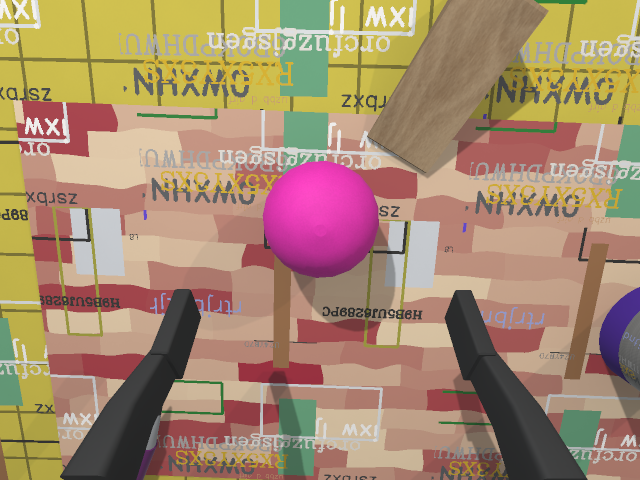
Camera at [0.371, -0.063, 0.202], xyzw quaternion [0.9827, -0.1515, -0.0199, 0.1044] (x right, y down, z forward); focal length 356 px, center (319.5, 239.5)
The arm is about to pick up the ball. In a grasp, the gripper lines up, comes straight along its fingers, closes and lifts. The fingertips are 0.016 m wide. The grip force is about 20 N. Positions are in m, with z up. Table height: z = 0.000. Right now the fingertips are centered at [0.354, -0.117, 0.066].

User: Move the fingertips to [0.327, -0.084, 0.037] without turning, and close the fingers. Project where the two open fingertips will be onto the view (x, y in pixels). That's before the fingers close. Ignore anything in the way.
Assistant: [140, 233] and [356, 234]

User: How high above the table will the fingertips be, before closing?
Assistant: 0.037 m

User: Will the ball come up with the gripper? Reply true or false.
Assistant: false
